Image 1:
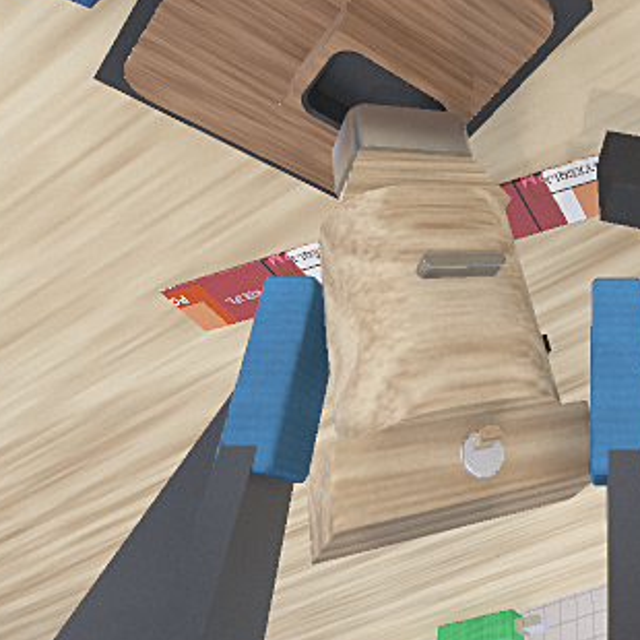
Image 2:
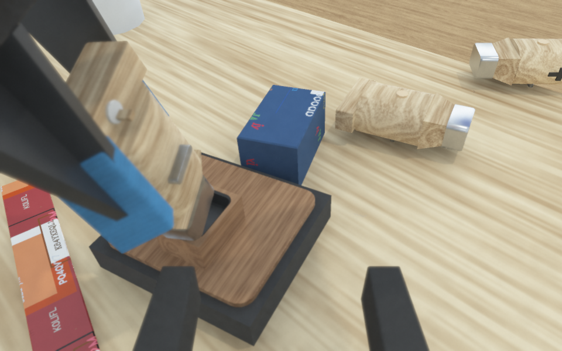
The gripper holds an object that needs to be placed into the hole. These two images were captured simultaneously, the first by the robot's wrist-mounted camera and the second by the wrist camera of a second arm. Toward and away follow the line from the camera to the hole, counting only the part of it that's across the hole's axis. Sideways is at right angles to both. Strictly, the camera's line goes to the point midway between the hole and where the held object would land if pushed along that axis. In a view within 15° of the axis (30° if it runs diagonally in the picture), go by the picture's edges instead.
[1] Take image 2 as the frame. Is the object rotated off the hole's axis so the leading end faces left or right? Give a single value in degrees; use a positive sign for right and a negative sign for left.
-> 15
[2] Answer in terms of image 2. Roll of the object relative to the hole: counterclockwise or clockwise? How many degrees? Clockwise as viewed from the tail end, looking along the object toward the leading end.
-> Counterclockwise, 15°
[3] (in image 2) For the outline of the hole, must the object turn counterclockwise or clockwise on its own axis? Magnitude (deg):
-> Clockwise, 15°
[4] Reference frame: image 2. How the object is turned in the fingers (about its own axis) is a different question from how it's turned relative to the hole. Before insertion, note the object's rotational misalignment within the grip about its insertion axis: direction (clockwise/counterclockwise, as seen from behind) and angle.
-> Clockwise, 29°
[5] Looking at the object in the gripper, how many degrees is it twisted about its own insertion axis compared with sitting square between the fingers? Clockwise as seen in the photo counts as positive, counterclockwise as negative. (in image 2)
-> 29°
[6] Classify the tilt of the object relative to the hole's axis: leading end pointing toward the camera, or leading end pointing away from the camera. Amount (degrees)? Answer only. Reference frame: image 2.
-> Away, 13°
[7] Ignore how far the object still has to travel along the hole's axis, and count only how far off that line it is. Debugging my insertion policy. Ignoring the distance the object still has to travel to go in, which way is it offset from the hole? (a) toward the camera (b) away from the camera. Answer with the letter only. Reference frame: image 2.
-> a
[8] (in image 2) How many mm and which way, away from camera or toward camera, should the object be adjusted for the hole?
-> 4.3 mm away from the camera.
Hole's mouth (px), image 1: (375, 108)
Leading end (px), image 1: (398, 134)
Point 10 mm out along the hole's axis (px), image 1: (365, 142)
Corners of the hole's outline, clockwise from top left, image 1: (343, 47), (450, 112), (403, 162), (299, 105)
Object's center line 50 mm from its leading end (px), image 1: (450, 403)
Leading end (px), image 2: (190, 212)
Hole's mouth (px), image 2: (198, 211)
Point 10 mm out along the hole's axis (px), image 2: (193, 192)
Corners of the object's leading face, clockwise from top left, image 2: (180, 185), (215, 188), (200, 240), (164, 236)
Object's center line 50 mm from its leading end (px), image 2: (112, 133)
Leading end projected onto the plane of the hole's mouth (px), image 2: (192, 221)
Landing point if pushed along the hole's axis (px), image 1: (402, 117)
